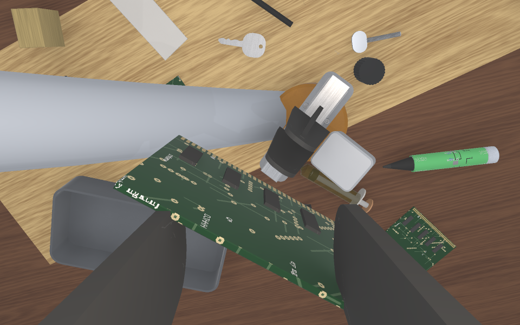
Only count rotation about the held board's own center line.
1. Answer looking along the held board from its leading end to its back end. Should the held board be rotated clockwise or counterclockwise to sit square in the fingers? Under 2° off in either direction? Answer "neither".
Clockwise
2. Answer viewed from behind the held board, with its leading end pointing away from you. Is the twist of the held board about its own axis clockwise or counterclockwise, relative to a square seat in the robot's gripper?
Clockwise
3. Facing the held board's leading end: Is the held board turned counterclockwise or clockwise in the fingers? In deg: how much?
Counterclockwise, 30.1°
